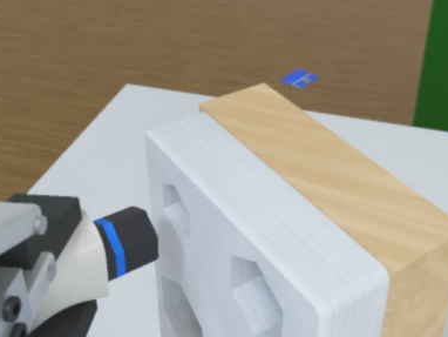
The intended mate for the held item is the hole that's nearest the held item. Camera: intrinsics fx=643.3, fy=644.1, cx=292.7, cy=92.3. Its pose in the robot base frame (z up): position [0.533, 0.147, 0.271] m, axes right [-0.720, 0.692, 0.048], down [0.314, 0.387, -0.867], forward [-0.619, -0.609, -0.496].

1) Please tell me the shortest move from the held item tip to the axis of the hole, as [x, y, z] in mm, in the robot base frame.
[-0.1, -0.6, 3.1]
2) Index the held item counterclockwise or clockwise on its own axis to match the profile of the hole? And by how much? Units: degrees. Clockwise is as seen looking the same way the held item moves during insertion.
Counterclockwise, 4°
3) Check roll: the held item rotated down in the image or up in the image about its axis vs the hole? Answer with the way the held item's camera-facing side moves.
Down
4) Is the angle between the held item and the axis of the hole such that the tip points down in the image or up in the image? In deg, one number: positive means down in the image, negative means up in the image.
0
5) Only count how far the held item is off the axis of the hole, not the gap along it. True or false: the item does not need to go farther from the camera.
True
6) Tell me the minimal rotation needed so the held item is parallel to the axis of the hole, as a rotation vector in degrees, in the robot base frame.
[0, 0, 0]
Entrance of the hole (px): [175, 210]
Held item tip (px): [146, 231]
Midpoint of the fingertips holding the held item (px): [57, 254]
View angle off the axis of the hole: 70°
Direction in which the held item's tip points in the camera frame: [0.79, -0.27, 0.54]
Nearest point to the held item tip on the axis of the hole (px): [145, 223]
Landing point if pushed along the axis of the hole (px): [177, 218]
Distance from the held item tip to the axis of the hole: 3.2 mm
